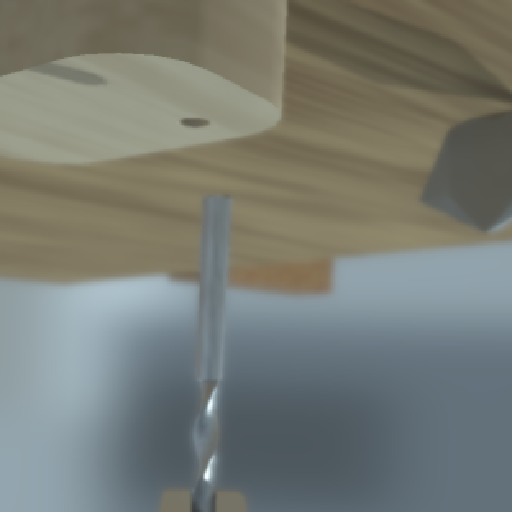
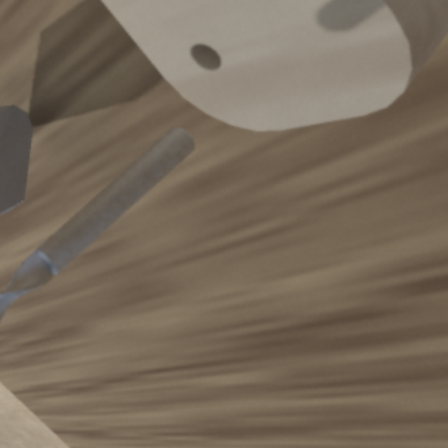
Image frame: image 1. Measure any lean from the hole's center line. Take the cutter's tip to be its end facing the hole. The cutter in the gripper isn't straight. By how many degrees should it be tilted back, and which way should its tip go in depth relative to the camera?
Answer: 9°, tip away from the camera
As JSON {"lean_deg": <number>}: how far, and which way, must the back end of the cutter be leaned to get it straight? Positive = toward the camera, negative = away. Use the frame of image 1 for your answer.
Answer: {"lean_deg": 9}
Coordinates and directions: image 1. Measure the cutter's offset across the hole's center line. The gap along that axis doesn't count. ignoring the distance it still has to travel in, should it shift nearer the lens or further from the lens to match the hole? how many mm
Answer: further from the lens, 3 mm
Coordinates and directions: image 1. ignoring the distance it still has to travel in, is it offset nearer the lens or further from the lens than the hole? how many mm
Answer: nearer the lens, 3 mm
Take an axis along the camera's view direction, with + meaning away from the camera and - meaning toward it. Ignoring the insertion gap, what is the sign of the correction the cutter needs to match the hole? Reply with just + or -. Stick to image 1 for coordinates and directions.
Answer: +
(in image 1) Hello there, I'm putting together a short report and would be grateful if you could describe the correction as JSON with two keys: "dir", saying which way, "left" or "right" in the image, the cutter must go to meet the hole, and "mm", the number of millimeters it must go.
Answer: {"dir": "left", "mm": 3}
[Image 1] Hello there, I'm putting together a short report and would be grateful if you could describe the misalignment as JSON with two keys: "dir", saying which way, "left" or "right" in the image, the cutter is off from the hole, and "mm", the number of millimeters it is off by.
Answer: {"dir": "right", "mm": 3}
